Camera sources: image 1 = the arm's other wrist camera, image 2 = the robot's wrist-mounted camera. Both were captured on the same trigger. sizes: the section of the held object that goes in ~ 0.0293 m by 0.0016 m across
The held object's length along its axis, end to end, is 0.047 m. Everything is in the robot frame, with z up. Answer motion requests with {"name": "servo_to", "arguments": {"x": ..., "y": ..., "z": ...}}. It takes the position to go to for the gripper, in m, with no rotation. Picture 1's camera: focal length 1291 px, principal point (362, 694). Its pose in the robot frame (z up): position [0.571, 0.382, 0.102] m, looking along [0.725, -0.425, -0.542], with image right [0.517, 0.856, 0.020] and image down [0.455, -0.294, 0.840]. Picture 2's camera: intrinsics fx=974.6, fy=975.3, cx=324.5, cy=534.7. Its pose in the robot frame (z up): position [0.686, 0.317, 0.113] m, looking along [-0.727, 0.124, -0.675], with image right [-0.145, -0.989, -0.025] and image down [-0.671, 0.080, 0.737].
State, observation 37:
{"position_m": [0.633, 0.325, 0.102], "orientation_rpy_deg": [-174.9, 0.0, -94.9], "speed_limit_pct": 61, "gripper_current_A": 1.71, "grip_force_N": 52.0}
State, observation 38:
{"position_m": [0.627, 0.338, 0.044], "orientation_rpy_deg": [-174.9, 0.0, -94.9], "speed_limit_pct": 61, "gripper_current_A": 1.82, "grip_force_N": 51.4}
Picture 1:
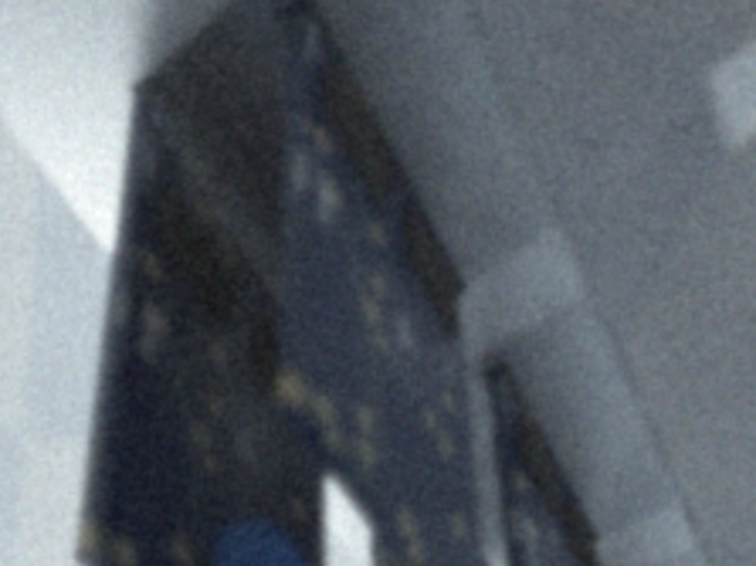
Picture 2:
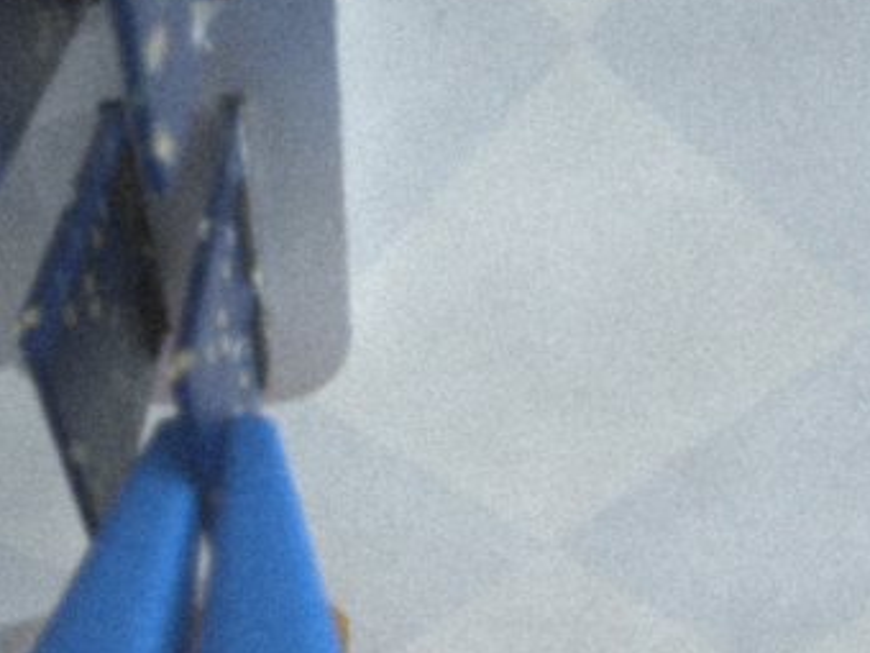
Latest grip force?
51.4 N

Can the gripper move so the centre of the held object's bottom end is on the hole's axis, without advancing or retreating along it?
{"name": "servo_to", "arguments": {"x": 0.627, "y": 0.338, "z": 0.044}}

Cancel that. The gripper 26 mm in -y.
{"name": "servo_to", "arguments": {"x": 0.627, "y": 0.312, "z": 0.044}}
